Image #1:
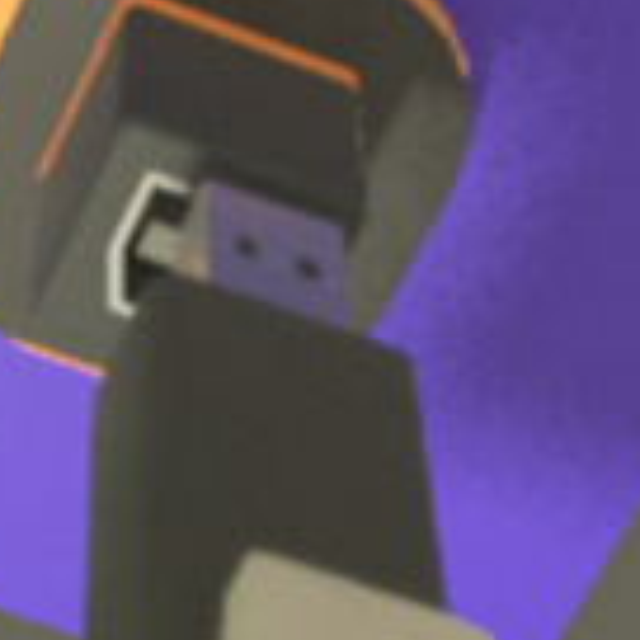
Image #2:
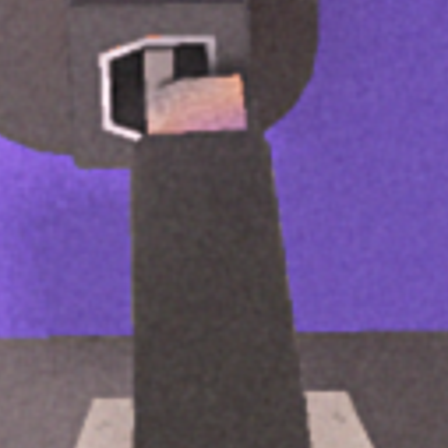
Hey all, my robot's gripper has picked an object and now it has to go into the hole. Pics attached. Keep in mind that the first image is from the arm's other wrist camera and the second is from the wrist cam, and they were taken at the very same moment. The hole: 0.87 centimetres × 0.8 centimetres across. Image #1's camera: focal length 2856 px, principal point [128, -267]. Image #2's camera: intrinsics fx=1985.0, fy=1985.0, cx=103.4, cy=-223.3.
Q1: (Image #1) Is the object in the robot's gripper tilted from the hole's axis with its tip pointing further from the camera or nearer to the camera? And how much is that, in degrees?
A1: Further, 1.2 degrees
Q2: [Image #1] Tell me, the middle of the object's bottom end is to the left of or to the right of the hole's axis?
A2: Right
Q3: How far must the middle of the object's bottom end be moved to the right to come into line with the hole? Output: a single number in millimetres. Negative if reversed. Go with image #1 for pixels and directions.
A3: -2.8
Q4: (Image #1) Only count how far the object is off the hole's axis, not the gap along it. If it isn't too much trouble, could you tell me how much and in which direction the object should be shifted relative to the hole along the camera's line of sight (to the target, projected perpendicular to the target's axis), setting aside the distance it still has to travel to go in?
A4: 1.8 mm away from the camera
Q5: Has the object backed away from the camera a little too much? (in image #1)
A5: No
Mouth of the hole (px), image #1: [197, 265]
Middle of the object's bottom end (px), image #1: [247, 254]
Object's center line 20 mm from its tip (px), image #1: [257, 480]
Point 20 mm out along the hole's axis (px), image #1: [197, 496]
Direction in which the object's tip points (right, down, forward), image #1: [0.01, -0.38, 0.93]
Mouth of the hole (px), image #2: [159, 90]
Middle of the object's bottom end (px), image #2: [195, 120]
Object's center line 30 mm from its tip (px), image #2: [215, 378]
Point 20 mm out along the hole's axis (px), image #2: [160, 246]
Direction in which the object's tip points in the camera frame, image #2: [0.00, -0.40, 0.92]
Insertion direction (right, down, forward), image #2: [0.02, -0.40, 0.92]
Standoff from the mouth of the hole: 1.6 mm
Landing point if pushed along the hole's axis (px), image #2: [194, 109]
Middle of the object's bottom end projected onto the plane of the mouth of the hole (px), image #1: [246, 238]
